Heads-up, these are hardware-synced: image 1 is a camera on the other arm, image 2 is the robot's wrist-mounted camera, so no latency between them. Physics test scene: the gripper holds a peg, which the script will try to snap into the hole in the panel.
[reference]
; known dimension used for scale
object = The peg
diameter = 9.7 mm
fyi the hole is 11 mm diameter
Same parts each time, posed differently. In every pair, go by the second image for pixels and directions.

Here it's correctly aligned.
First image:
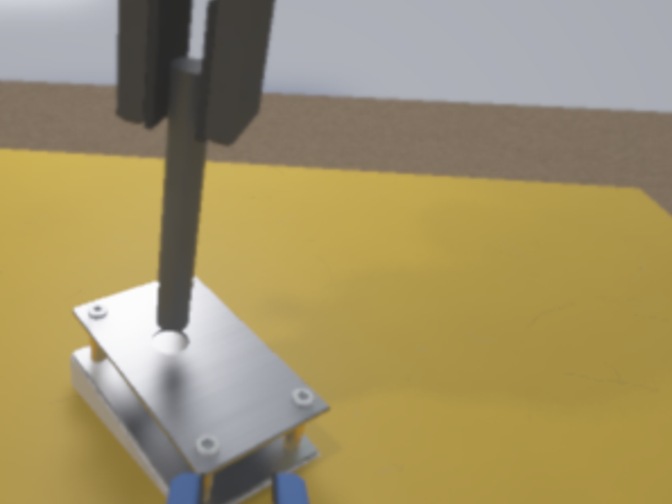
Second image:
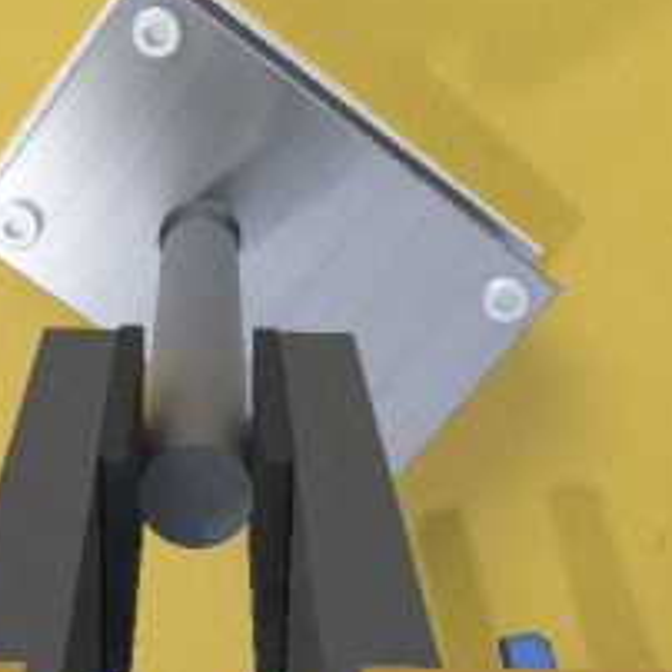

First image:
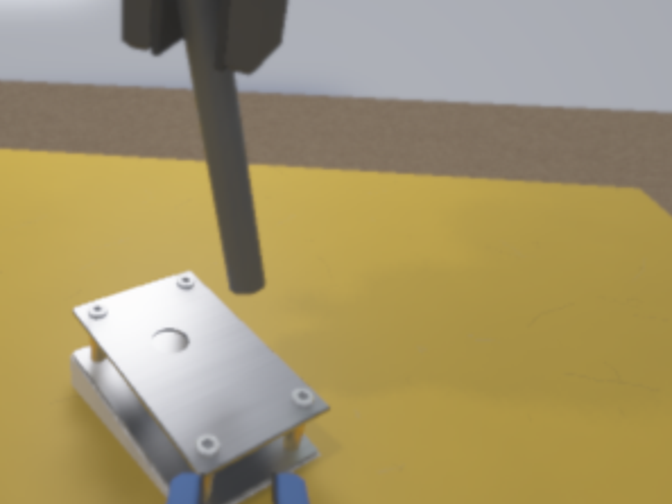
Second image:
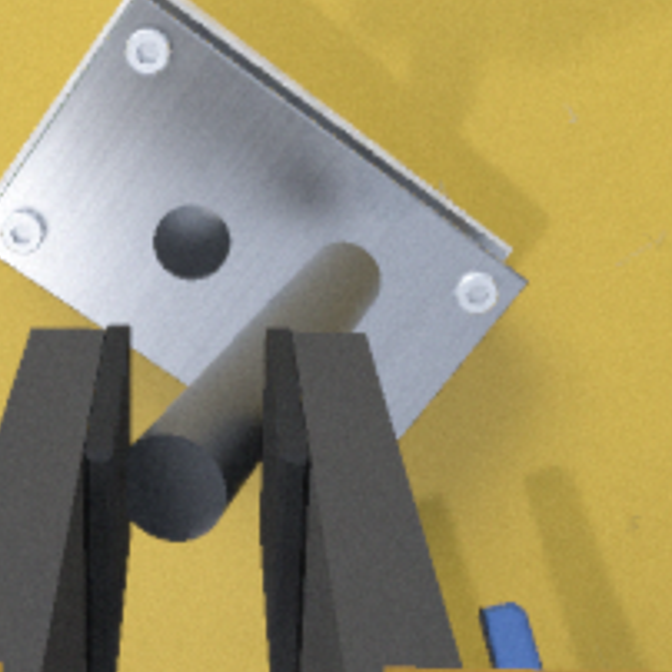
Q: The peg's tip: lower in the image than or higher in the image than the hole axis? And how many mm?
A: higher, 1 mm

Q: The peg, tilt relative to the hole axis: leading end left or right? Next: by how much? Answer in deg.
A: right, 16.1°

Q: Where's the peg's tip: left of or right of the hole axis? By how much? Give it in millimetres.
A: right, 19 mm
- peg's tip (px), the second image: [343, 279]

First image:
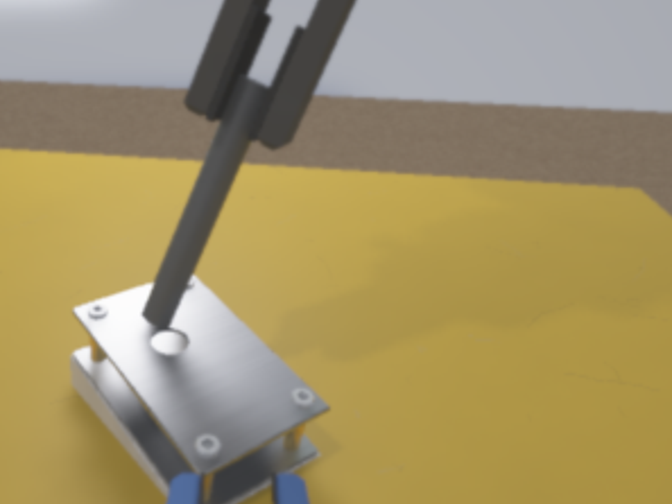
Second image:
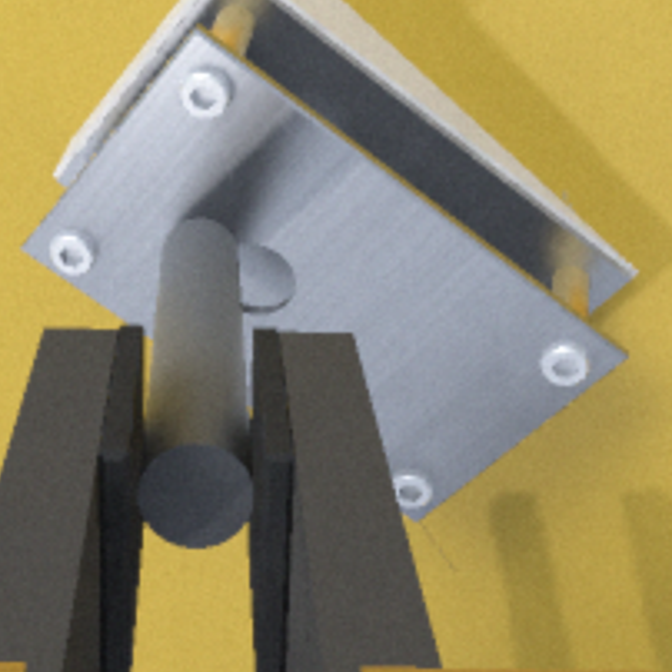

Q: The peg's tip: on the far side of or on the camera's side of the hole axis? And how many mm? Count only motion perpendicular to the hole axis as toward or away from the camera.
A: camera's side, 2 mm

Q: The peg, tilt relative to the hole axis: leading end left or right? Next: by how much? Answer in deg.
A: left, 6.1°

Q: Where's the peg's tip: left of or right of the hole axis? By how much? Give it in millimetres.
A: left, 7 mm
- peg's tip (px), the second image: [199, 255]
